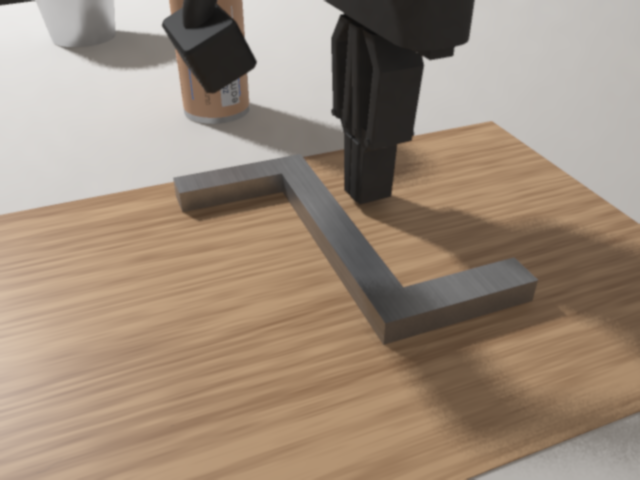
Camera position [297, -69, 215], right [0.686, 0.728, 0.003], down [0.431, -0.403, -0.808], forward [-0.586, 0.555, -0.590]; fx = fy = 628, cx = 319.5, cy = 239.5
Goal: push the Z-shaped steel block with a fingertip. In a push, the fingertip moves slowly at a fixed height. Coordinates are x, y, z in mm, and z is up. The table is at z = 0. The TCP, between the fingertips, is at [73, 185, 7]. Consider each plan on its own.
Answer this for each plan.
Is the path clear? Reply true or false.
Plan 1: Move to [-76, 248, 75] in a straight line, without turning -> true
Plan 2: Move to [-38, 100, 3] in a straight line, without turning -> false
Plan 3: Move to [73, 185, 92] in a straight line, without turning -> true
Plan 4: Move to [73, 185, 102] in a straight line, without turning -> true
